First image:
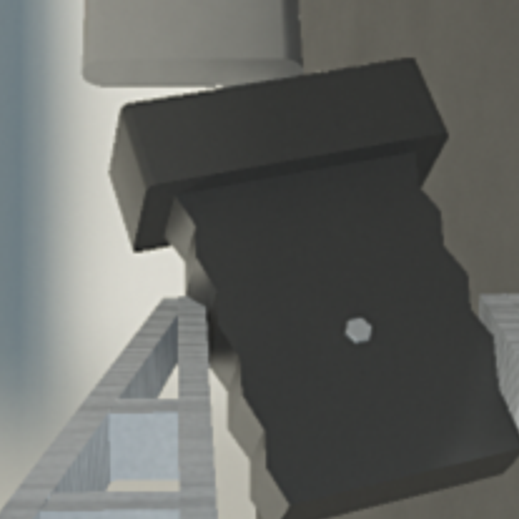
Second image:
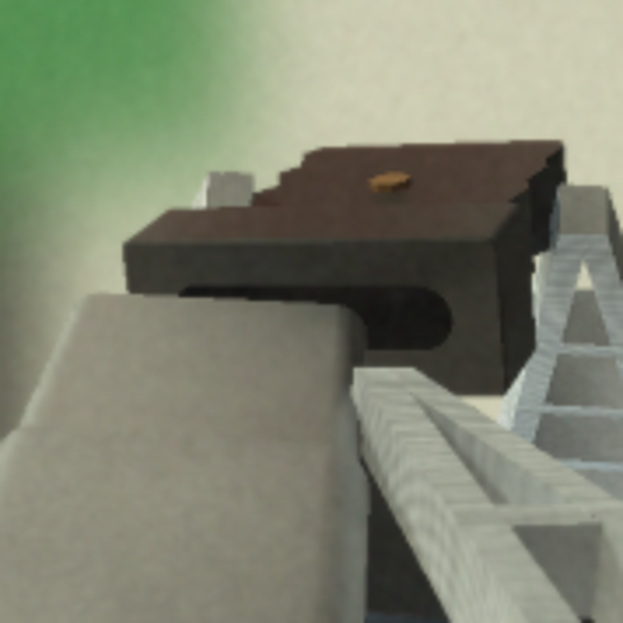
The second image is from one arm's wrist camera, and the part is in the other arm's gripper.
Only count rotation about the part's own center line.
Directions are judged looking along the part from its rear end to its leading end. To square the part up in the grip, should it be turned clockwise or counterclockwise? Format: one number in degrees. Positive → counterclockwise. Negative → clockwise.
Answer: 8
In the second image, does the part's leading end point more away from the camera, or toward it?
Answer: Toward
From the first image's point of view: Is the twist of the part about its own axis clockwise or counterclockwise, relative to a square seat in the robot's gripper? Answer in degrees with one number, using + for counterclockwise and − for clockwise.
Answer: -8
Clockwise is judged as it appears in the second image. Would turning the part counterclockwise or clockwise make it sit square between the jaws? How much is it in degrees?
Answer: Clockwise, 8 degrees
